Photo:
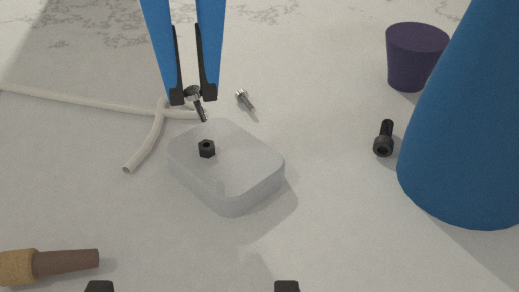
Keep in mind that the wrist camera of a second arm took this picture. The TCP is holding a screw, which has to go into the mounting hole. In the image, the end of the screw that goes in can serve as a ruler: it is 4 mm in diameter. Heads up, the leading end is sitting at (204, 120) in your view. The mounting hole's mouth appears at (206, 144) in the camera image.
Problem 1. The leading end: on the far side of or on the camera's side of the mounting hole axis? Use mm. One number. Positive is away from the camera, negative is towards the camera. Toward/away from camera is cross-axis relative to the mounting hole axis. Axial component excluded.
+2
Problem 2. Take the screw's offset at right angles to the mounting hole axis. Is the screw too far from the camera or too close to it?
Too far from the camera, by 2 mm.
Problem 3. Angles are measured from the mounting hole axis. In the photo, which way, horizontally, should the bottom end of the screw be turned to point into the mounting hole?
Left
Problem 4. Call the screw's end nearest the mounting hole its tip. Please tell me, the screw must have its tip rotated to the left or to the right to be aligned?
To the left.
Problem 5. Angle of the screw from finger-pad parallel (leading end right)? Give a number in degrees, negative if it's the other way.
+14
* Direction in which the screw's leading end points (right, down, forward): [0.22, 0.69, 0.68]
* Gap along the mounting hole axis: 16 mm
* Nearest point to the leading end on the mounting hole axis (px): (204, 122)
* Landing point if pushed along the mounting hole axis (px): (206, 142)
